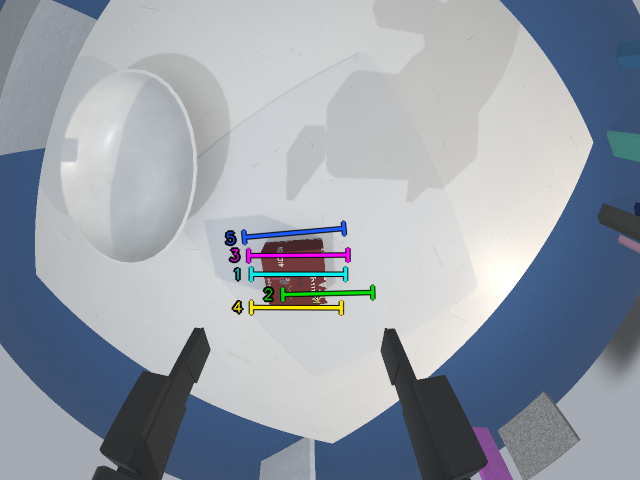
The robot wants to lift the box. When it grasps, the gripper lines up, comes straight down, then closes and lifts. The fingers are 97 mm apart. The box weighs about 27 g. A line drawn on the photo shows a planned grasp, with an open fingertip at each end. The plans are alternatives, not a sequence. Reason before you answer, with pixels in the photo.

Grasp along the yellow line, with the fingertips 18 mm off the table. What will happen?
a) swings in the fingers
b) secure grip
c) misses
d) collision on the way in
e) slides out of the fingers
Open fingertips: (251, 307) and (341, 307)
Way in: clear.
The fingers overlap it by 12 mm from their tips.
They meet a corner or a slope.
That's too steep for friction to hold.
Answer: e

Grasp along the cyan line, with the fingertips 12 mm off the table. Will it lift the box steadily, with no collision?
Open fingertips: (251, 274) and (345, 274)
Way in: clear.
The fingers overlap it by 18 mm from their tips.
Width at the pads: 59 mm
Once gripped, the pads press on it head-on.
Weight: about 27 g
Center of mass: (295, 274), 2 mm horizontally from the middle of where it's gripped
The pads can hold that.
Answer: Yes.

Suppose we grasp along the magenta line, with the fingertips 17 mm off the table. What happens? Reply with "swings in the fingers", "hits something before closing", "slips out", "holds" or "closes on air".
Open fingertips: (248, 255) and (347, 254)
Way in: clear.
The fingers overlap it by 13 mm from their tips.
Width at the pads: 58 mm
Once gripped, the pads press on it head-on.
Weight: about 27 g
Center of mass: (295, 274), 22 mm horizontally from the middle of where it's gripped
The pads can hold that.
Answer: holds
